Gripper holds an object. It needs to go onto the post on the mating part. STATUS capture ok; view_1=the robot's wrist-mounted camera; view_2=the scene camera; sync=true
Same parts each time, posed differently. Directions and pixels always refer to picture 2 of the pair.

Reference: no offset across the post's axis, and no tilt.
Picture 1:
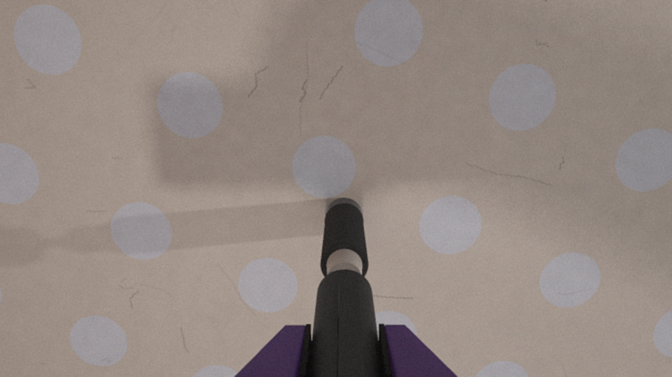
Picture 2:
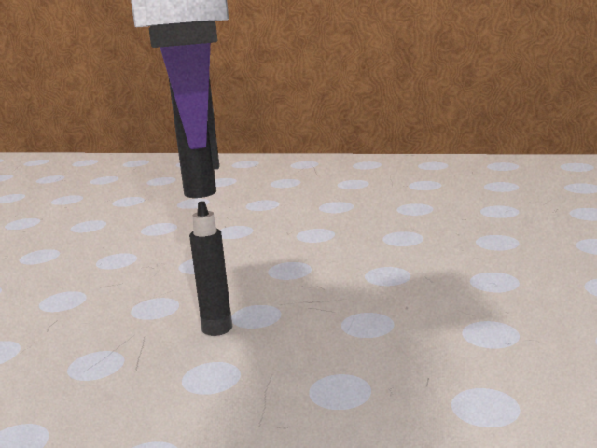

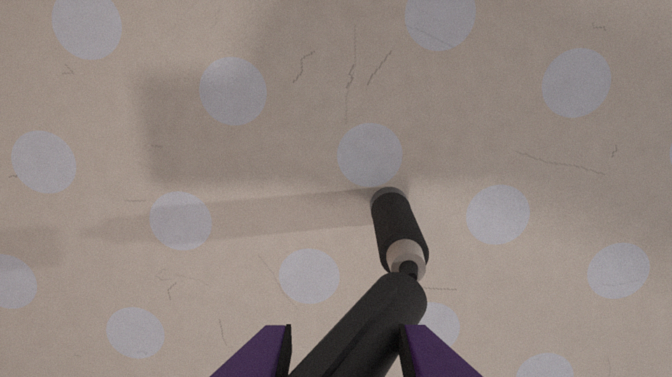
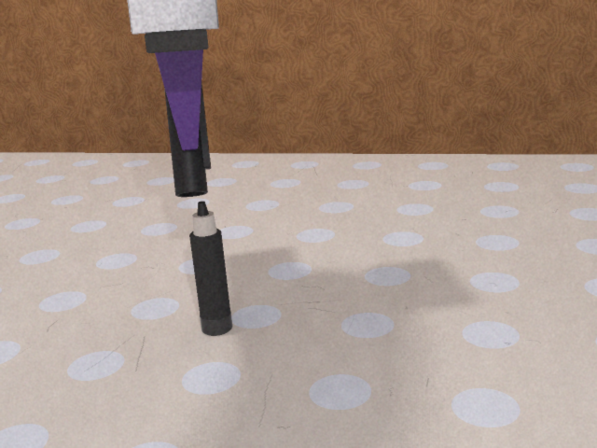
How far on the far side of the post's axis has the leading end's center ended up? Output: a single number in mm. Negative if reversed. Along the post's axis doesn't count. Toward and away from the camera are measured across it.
3.0
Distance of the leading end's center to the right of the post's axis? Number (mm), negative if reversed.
-3.5
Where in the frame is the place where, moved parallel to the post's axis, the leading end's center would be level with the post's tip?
(192, 201)

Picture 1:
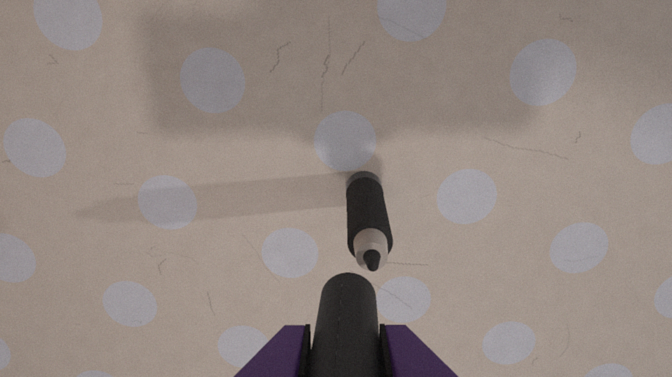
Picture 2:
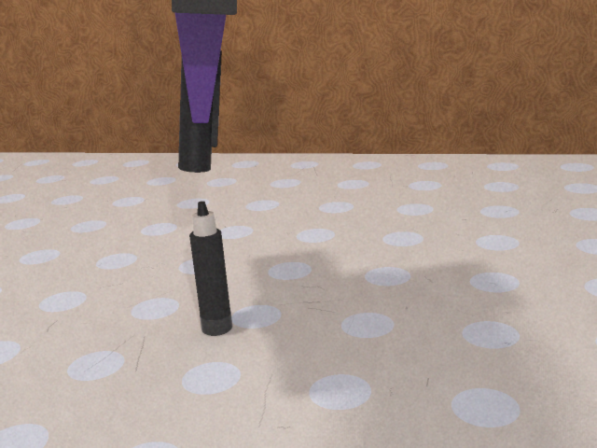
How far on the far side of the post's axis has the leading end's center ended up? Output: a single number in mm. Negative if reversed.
6.7
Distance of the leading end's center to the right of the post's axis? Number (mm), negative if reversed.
-1.1
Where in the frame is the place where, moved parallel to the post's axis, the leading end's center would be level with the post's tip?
(198, 197)

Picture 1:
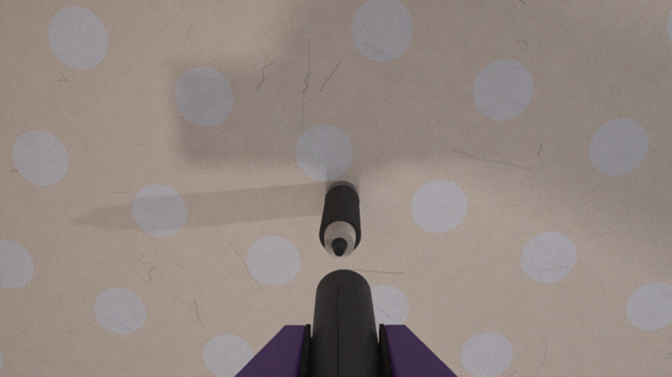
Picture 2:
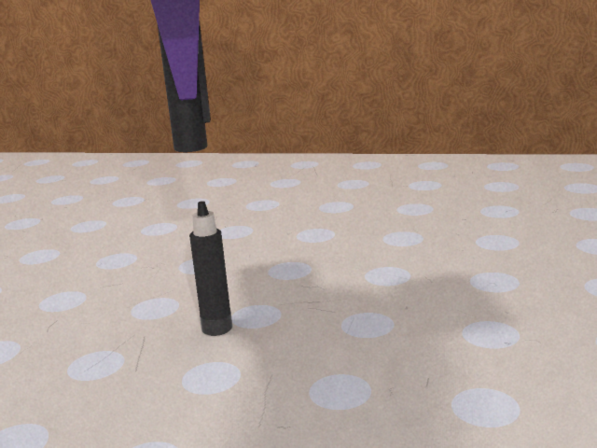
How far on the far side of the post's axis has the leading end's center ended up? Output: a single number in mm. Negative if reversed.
-1.5
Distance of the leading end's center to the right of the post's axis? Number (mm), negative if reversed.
-1.5
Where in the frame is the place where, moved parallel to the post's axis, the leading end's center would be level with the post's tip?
(197, 203)

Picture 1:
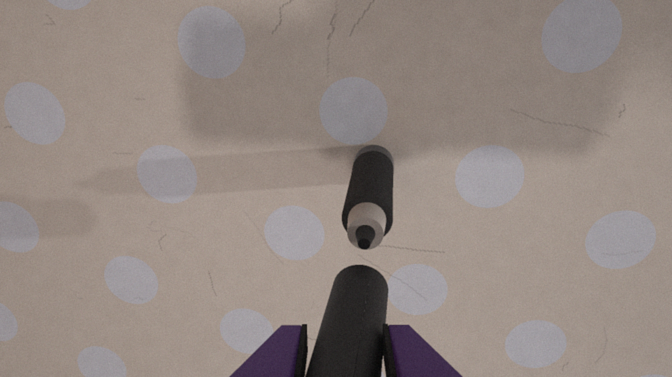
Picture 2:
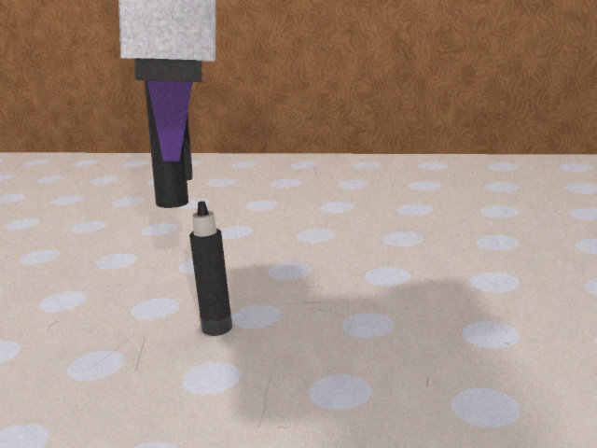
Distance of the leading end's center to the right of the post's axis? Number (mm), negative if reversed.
-11.8
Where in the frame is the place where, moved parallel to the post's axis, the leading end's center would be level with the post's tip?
(172, 204)

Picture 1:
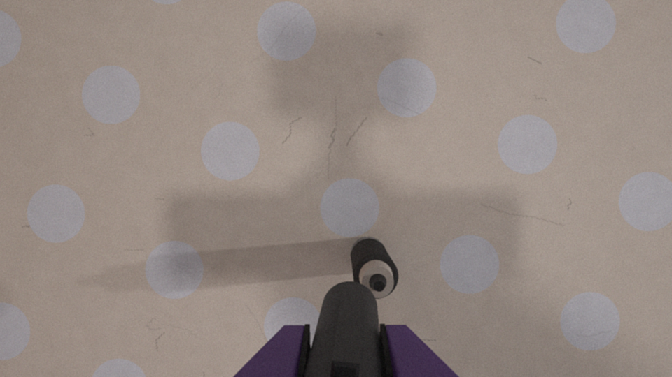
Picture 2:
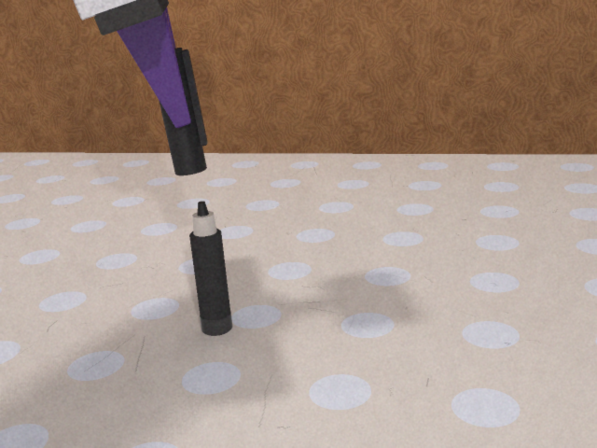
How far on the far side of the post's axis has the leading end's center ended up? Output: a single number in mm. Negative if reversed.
8.0
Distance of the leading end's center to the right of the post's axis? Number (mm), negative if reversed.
-2.6
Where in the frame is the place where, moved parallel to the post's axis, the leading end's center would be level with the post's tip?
(194, 197)
